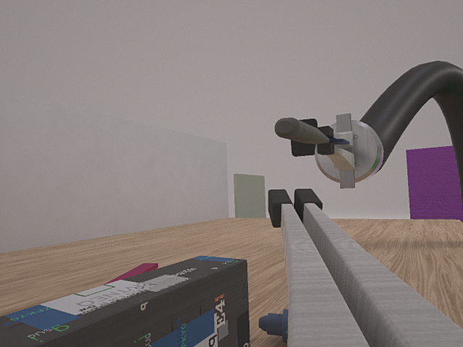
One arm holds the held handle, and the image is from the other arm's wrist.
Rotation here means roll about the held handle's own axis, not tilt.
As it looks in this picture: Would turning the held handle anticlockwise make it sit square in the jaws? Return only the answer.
yes
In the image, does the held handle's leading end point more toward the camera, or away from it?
toward
